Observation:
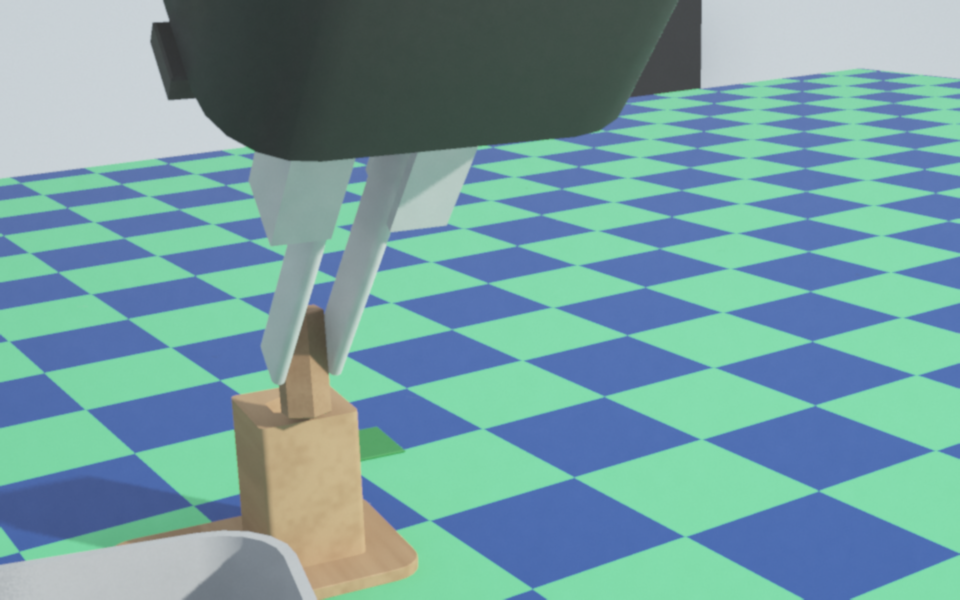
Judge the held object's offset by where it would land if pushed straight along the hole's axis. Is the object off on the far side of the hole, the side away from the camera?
No
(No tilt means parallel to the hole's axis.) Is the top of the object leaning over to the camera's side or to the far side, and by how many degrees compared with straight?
To the far side, 5 degrees.
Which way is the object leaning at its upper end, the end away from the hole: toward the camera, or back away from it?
Back away from it
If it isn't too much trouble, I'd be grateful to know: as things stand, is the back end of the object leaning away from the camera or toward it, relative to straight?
Away
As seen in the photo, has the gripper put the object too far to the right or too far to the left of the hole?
It has put it too far to the right.
